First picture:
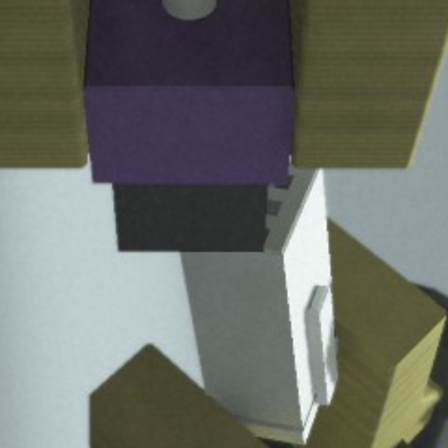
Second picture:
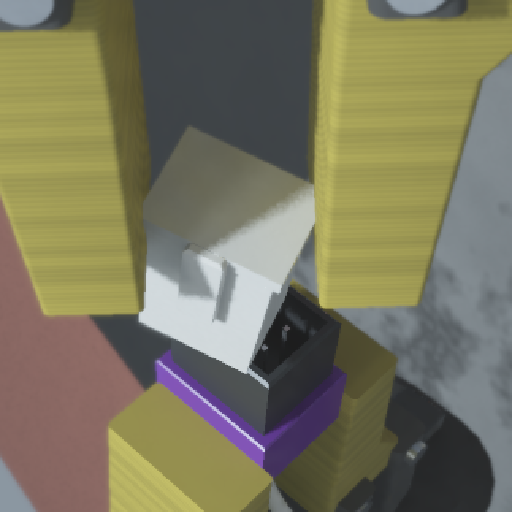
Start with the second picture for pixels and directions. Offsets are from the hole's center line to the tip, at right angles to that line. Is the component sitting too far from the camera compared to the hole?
No
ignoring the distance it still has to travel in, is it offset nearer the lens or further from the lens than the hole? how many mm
nearer the lens, 3 mm
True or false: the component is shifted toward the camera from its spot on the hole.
True
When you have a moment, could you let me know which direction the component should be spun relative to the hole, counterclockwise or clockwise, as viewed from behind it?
Clockwise
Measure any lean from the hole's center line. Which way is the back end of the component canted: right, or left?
It's canted right.
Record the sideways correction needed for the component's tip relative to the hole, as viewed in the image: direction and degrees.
Right, 4°
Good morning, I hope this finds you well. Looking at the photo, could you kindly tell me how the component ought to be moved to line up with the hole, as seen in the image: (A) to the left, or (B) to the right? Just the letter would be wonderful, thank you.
B
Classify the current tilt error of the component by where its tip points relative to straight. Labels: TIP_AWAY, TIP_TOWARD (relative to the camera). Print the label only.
TIP_AWAY
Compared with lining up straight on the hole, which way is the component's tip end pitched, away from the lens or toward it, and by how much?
Away from the lens, 13°
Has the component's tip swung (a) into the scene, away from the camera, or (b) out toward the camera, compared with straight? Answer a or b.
a
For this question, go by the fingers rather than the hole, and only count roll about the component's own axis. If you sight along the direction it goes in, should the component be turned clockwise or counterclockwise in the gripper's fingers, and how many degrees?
Counterclockwise, 27 degrees
